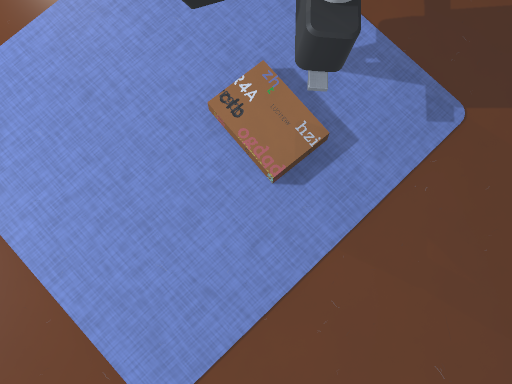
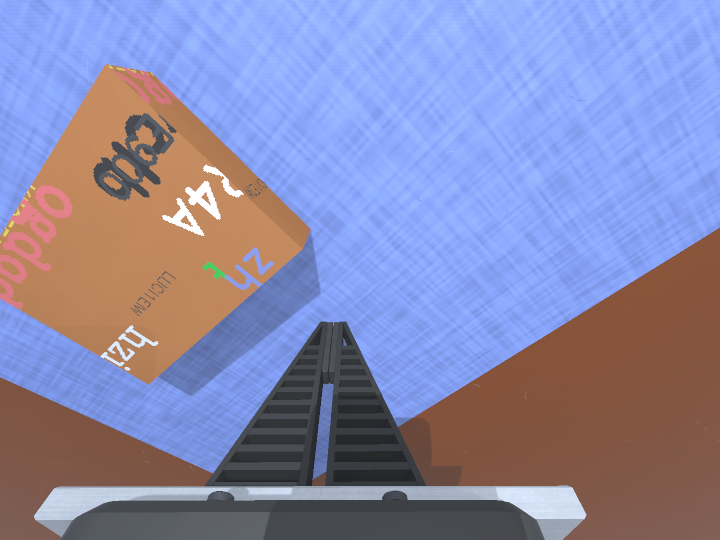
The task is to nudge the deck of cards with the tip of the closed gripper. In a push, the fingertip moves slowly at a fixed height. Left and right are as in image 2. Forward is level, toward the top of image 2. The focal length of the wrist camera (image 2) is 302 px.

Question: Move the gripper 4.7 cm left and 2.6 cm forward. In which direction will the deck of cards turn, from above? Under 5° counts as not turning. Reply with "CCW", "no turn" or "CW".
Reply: no turn
